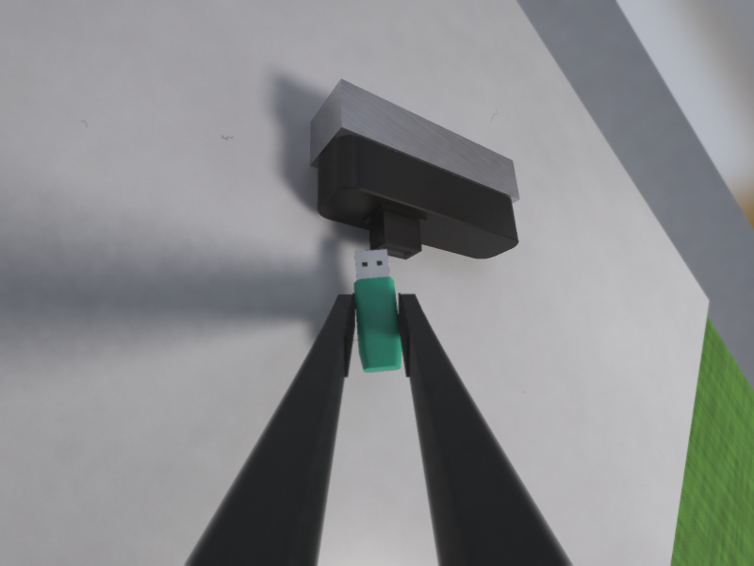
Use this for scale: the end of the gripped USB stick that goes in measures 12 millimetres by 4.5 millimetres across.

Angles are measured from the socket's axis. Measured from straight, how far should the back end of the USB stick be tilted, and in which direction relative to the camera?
4.6°, away from the camera

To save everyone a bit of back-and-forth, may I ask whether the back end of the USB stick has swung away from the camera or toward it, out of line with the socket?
Toward

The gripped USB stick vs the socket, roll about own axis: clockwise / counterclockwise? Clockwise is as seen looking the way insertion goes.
Counterclockwise

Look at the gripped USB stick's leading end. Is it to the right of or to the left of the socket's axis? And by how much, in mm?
Left, 9.5 mm

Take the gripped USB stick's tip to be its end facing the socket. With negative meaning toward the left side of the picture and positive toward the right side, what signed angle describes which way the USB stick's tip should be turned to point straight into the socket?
+3.3°

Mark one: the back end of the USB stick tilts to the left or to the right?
right

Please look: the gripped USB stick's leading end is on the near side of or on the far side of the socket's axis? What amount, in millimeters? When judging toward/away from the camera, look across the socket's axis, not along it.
Near side, 5.4 mm

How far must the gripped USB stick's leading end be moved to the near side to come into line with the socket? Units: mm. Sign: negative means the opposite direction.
-5.4
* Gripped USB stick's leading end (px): (370, 252)
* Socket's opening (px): (396, 251)
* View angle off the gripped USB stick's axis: 61.6 degrees
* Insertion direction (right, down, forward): [-0.03, -0.94, 0.34]
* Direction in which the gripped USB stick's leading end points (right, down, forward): [-0.09, -0.90, 0.42]
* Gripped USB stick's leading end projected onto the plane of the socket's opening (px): (370, 247)
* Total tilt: 5.7 degrees
